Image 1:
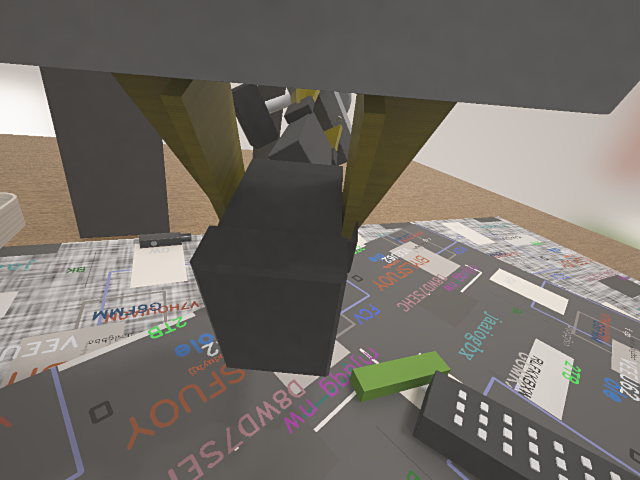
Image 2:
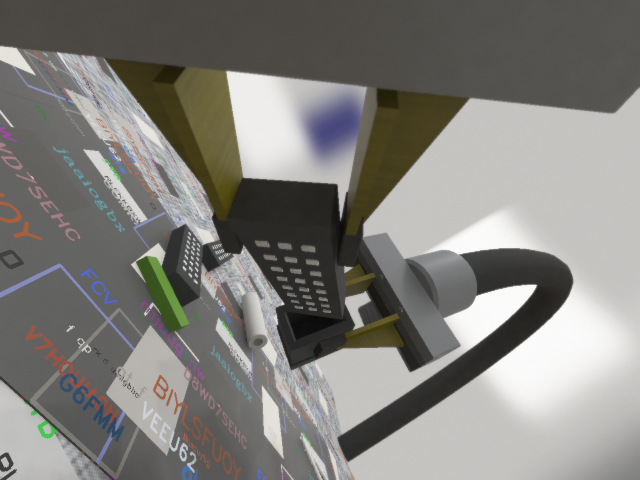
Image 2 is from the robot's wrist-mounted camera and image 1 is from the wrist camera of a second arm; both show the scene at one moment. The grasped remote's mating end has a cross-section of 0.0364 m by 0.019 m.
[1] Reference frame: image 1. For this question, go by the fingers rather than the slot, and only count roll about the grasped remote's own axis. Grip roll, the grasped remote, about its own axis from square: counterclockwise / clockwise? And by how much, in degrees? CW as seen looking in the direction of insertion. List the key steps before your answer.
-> Across its leading end, its midline runs from (286, 186) to (315, 170)
Square in the fingers, that would run from (285, 185) to (315, 172)
So it's rolled about 4° clockwise
Answer: Clockwise, 4°
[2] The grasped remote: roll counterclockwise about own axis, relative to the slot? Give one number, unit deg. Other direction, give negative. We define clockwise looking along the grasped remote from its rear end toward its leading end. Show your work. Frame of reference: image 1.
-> Across its leading end, its midline runs from (286, 186) to (315, 170)
Matched to the slot, that would run from (283, 177) to (317, 180)
So it's rolled about 33° clockwise
Answer: -33
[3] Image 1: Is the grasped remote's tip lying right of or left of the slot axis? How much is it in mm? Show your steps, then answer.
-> Leading end at (300, 178), slot at (297, 215)
Gap along the axis ≈ 32.4 mm
Pushed straight in, it lands at (292, 215)
Its miss has a component of 4.9 px left
Scale that way ≈ 2.2 px/mm
Offset = 4.9 / 2.2 = 2.2 mm
Answer: Left, 2.2 mm
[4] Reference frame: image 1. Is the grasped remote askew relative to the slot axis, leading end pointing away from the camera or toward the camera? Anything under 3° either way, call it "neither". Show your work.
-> Leading end at (300, 178)
50 mm back along its center line: (306, 153)
If it were straight, that would be at (309, 140)
The difference has a component of 13.1 px away from the camera
At about 1.4 px/mm, that's 13.1 / 1.4 = 9.4 mm
Its rear end leans asin(9.4 / 50) = 11° that way, so its leading end points toward the camera
Answer: Toward
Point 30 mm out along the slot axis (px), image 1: (304, 181)
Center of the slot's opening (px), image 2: (315, 316)
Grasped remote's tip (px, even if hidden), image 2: (318, 302)
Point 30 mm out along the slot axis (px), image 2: (316, 300)
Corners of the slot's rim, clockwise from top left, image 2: (286, 312), (332, 295), (344, 320), (296, 339)
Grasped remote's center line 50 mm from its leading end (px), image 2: (308, 274)
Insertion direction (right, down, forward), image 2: [-0.06, 0.57, 0.82]
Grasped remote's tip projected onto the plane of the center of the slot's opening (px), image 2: (316, 318)
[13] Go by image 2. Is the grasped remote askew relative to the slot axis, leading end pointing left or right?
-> Right
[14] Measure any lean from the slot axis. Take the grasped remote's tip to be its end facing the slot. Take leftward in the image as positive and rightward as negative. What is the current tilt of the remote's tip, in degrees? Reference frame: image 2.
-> -9°
